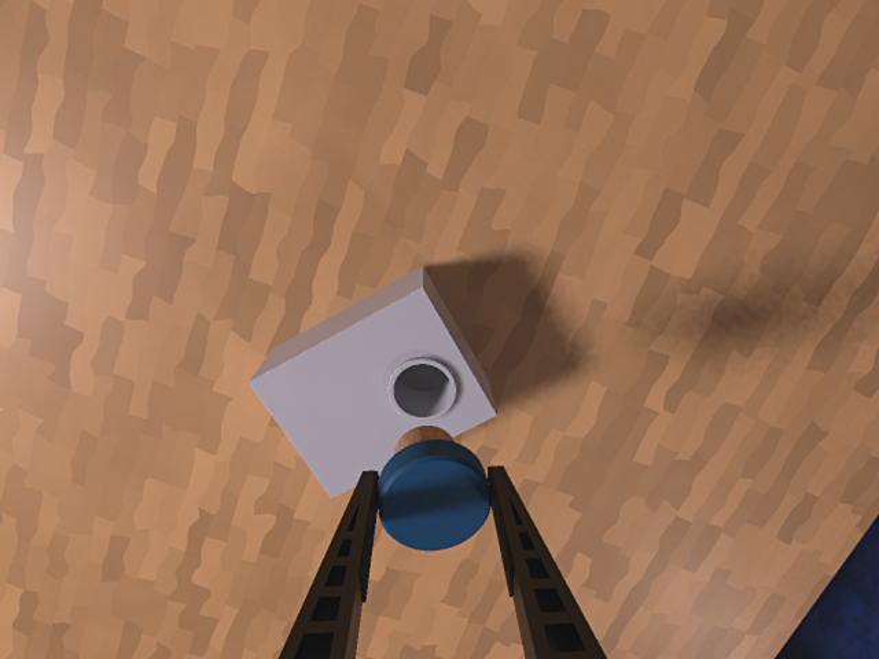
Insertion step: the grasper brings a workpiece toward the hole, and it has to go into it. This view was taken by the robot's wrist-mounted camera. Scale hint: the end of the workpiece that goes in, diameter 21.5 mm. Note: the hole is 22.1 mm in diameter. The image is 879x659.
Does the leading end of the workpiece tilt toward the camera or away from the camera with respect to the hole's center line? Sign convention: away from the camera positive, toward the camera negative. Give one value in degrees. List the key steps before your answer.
If it were straight, the workpiece would be seen about 31° from end-on
It's seen about 34° from end-on
Its rear end leans 34 - 31 = 3° away from the camera, so its leading end points toward the camera
So: -3
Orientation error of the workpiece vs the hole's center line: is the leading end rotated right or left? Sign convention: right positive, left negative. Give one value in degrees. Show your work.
Leading end at [425, 452]
20 mm back along its center line: [433, 494]
If it were straight, that would be at [425, 492]
The difference has a component of 7.8 px right
At about 3.73 px/mm, that's 7.8 / 3.73 = 2.1 mm
Its rear end leans asin(2.1 / 20) = 6° that way, so its leading end points left
So: -6
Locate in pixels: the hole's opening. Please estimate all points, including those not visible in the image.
[422, 391]
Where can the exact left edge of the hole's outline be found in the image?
[393, 391]
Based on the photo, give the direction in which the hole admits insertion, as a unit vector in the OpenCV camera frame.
[-0.02, -0.29, 0.96]
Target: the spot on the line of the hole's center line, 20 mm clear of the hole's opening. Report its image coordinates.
[422, 415]
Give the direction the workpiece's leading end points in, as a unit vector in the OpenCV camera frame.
[-0.12, -0.33, 0.94]
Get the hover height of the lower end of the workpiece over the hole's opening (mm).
44.5 mm
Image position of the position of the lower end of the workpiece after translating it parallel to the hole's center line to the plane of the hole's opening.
[424, 390]
